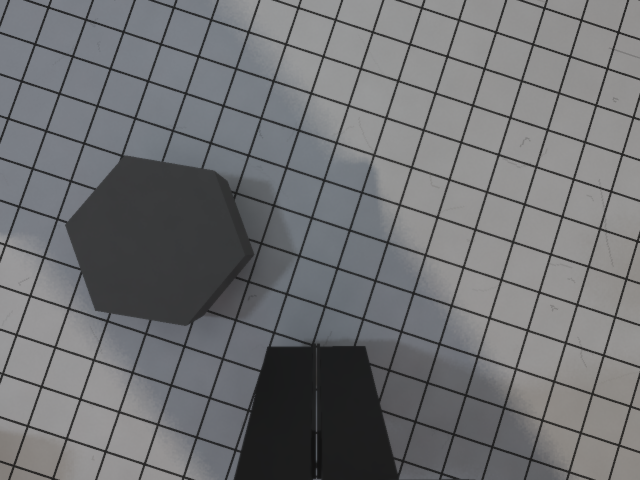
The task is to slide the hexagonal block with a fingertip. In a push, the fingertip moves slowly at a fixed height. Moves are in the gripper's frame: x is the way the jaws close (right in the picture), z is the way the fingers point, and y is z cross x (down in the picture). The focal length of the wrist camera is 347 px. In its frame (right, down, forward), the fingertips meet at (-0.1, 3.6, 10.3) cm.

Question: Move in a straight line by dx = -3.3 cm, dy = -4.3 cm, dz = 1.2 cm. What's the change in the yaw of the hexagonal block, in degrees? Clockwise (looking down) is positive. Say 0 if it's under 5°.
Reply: -34

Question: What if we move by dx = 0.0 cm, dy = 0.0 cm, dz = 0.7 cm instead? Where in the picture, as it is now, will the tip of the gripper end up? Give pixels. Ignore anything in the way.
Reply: (316, 348)

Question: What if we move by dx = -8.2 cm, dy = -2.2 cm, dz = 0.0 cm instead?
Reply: (21, 295)

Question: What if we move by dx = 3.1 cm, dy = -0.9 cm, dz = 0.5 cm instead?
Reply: (419, 325)

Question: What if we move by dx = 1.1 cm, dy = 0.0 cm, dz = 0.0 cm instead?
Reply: (353, 362)

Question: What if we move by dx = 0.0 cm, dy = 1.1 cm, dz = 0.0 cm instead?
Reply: (316, 394)
